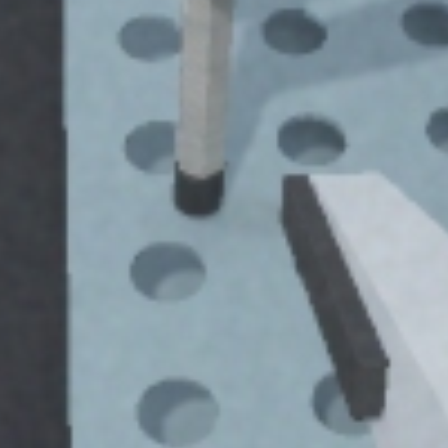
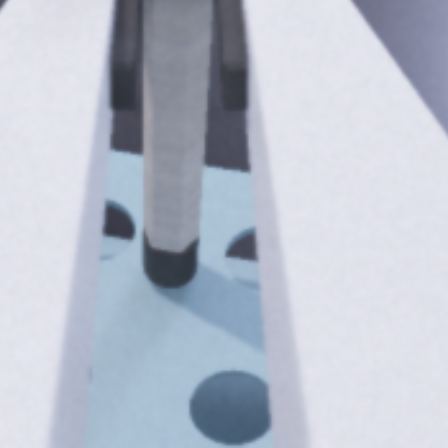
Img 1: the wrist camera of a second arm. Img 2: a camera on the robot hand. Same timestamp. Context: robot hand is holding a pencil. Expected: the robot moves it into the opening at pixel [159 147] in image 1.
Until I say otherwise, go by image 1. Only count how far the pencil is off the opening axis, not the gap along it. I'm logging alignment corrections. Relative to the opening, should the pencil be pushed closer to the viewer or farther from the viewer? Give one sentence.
It should be pushed farther from the viewer.
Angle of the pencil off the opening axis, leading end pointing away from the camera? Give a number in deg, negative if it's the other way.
-1
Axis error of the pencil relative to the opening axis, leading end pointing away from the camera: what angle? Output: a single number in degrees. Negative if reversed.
-1
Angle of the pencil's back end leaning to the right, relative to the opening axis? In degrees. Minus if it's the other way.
1
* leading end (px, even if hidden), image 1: (197, 202)
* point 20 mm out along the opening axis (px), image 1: (159, 71)
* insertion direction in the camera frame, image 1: [0.05, 0.76, 0.65]
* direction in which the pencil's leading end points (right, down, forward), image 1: [0.04, 0.77, 0.63]
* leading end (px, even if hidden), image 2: (170, 268)
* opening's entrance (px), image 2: (264, 258)
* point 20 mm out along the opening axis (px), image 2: (271, 184)
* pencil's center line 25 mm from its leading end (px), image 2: (172, 178)
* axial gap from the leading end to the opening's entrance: 1.2 mm
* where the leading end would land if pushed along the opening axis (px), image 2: (170, 273)
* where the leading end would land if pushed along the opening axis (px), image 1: (197, 207)
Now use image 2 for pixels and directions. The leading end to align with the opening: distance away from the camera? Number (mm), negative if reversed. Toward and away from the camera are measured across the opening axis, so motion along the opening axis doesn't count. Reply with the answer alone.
3.6
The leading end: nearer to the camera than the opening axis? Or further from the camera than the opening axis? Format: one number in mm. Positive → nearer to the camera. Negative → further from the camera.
3.6
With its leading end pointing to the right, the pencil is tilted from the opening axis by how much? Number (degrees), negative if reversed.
-1
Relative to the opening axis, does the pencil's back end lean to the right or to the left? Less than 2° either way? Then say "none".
none
